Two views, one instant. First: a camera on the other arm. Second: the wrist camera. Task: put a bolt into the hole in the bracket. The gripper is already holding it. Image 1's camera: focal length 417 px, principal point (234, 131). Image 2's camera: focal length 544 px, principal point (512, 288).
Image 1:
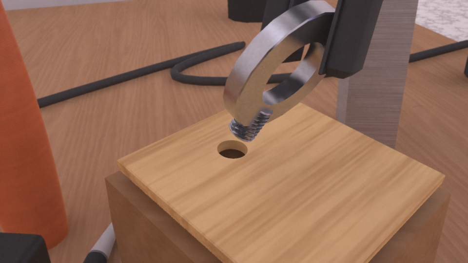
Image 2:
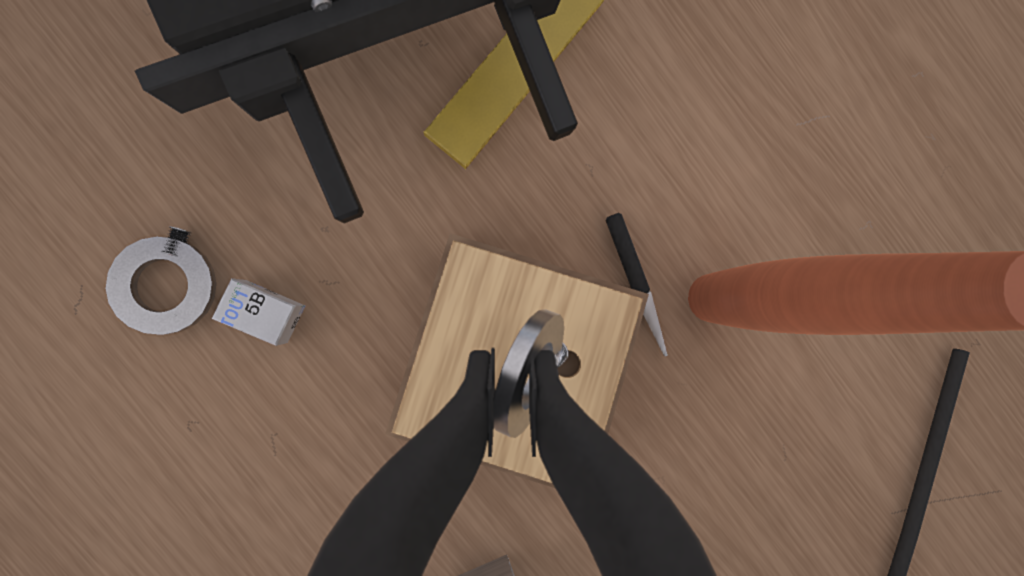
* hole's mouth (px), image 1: (232, 149)
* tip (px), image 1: (240, 132)
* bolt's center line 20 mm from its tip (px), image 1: (282, 74)
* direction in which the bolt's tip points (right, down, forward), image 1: [-0.51, 0.71, 0.48]
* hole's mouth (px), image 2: (567, 364)
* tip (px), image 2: (556, 351)
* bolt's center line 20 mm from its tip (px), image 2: (532, 370)
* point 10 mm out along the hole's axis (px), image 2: (570, 366)
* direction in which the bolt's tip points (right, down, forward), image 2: [0.40, -0.16, 0.90]
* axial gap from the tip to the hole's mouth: 10 mm
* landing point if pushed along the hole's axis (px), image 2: (553, 350)
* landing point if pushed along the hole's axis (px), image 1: (238, 162)
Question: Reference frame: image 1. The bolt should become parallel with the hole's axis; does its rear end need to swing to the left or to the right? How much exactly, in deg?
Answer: 27 degrees left
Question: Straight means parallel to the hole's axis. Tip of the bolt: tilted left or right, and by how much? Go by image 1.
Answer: Left by 27°
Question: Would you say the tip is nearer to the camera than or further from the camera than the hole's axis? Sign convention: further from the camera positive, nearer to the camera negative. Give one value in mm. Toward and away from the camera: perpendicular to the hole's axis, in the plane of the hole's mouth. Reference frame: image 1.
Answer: -6
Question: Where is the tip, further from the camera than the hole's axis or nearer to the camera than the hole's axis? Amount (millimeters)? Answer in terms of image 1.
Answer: 6 mm nearer
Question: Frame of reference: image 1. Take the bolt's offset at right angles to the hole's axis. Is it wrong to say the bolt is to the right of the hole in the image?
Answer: No
